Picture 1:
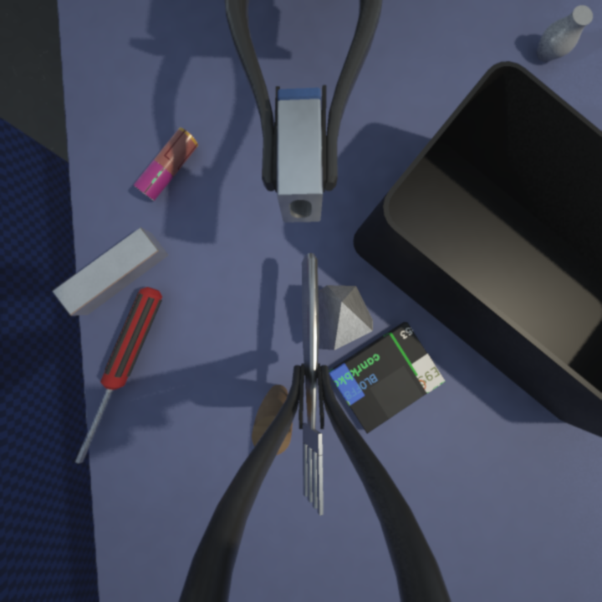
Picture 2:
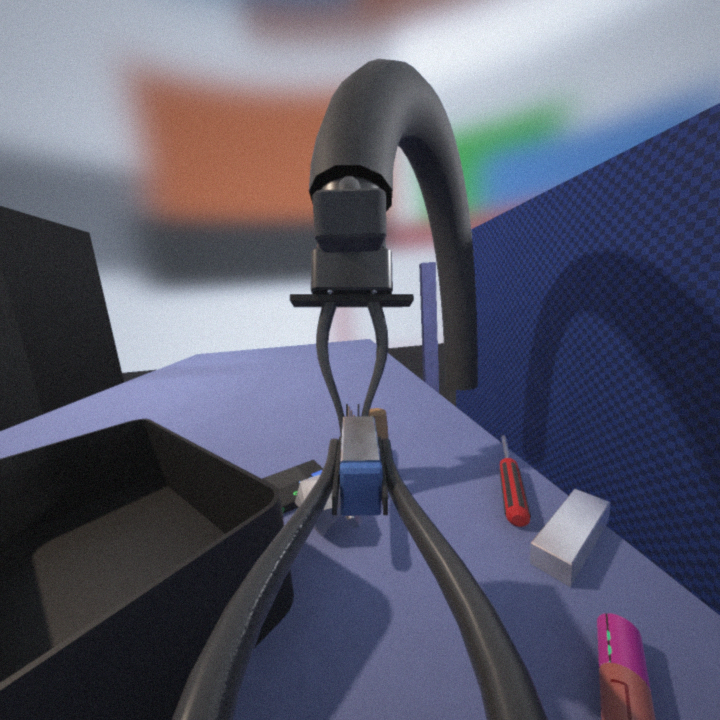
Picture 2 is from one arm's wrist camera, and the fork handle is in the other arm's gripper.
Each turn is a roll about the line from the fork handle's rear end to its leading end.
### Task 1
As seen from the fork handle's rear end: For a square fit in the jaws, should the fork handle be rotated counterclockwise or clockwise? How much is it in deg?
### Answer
28° counterclockwise
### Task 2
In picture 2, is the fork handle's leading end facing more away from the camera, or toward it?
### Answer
toward
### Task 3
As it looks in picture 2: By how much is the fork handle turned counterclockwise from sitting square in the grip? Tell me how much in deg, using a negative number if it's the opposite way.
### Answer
28
